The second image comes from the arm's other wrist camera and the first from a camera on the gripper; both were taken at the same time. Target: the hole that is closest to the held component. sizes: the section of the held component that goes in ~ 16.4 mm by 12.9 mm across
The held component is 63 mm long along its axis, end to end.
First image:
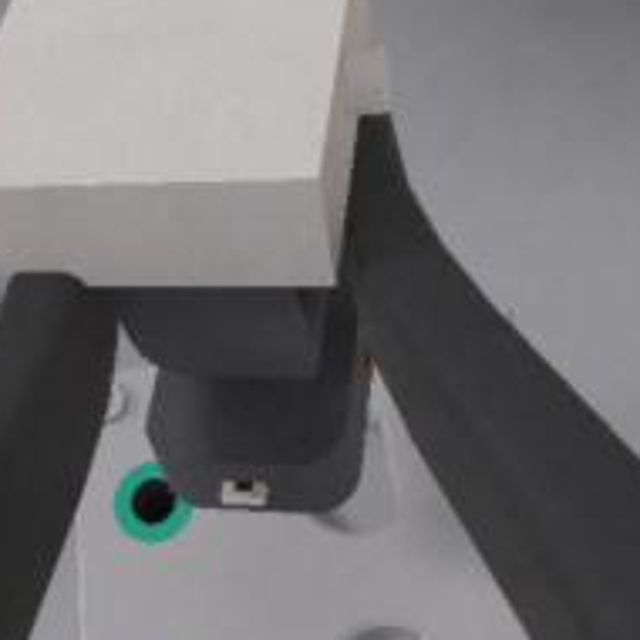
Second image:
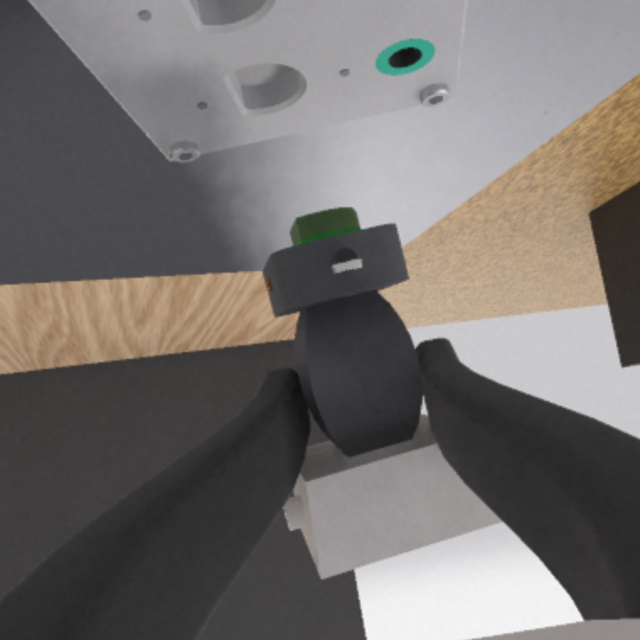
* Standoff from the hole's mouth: 27.9 mm
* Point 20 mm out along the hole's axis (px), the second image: [278, 187]
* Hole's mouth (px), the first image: [354, 471]
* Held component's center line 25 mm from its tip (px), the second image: [347, 343]
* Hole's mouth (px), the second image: [260, 91]
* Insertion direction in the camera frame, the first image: [0.19, 0.61, 0.77]
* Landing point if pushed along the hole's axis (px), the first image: [312, 480]
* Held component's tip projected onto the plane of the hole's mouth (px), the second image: [290, 83]
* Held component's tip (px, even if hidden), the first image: [288, 401]
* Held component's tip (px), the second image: [315, 218]

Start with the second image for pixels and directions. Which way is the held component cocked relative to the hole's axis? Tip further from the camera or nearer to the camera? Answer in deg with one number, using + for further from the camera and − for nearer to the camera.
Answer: -11.1

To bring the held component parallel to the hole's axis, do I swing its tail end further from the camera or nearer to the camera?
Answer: Nearer

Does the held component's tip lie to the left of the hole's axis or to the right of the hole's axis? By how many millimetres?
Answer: 6.0 mm right

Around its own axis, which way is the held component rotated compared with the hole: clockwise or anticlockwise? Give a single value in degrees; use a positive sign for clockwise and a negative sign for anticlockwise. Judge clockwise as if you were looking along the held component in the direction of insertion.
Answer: 13.6
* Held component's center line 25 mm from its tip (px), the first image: [245, 277]

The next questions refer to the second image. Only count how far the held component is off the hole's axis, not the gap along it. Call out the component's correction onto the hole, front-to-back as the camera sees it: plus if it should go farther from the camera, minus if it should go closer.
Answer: +1.0 mm

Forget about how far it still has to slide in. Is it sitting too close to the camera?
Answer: Yes

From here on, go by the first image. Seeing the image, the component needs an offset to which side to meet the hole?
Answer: The right

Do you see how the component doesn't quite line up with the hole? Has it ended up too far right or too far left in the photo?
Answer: It's ended up too far left.
